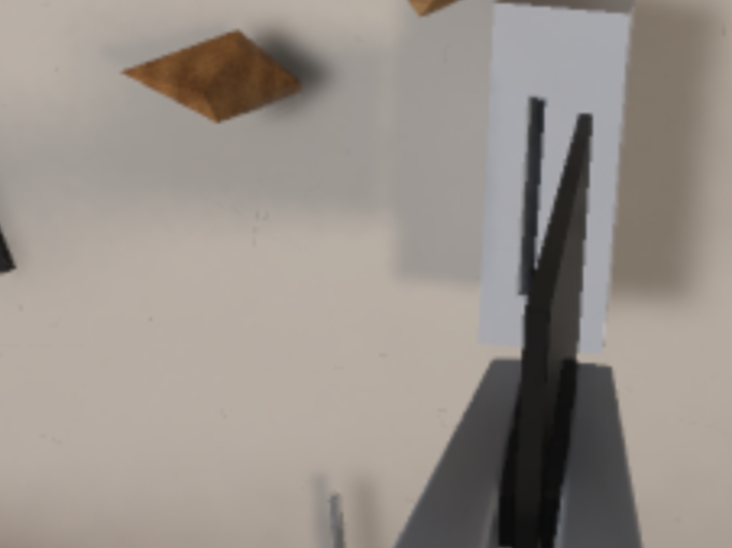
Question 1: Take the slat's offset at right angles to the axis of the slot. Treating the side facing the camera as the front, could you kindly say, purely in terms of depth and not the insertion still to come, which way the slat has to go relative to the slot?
Toward the back

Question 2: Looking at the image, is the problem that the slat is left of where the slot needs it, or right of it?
It's right of it.

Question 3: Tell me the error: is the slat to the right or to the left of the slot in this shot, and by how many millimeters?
To the right, 12.1 millimeters

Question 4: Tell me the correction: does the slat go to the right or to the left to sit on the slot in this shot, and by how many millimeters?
To the left, 12.1 millimeters
